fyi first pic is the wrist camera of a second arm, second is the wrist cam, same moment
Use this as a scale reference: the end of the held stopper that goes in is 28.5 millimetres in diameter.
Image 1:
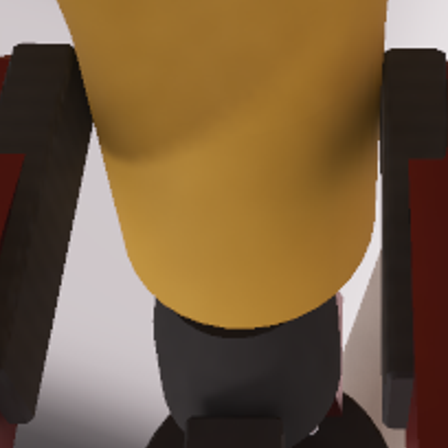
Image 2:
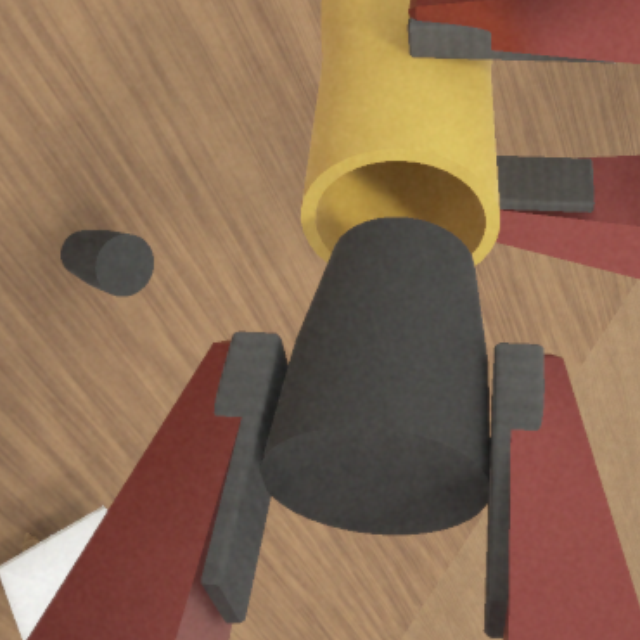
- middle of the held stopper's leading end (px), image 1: [239, 258]
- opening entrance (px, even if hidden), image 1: [249, 209]
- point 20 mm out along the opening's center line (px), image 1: [256, 284]
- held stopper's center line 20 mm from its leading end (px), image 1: [246, 317]
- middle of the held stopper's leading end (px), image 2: [403, 267]
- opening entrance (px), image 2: [401, 224]
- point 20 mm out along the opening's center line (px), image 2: [397, 318]
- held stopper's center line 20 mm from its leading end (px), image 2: [390, 371]
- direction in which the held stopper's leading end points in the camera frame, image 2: [0.05, -0.77, 0.64]
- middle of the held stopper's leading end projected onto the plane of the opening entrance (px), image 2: [405, 216]
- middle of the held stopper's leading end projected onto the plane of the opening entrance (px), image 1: [234, 214]
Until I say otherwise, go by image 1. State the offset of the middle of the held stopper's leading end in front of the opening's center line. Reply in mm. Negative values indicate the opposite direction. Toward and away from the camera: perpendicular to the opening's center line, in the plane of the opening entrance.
+0.5
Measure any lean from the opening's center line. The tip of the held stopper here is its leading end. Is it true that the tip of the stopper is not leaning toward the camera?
No
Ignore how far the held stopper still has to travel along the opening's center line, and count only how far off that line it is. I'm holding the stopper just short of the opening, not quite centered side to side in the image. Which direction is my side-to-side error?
Leftward.
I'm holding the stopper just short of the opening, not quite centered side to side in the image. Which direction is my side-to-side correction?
Rightward.
